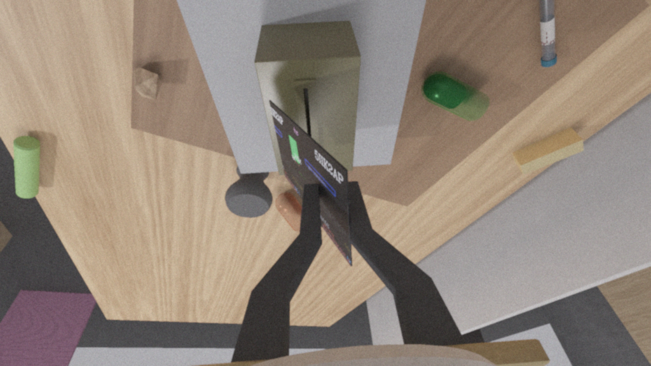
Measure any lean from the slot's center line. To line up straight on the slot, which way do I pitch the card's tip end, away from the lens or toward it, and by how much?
Toward the lens, 17°
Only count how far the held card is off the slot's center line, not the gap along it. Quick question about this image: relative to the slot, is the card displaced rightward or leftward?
It's displaced leftward.
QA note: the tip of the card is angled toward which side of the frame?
Left
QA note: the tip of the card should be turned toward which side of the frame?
Right
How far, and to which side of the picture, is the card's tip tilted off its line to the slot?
22° to the left
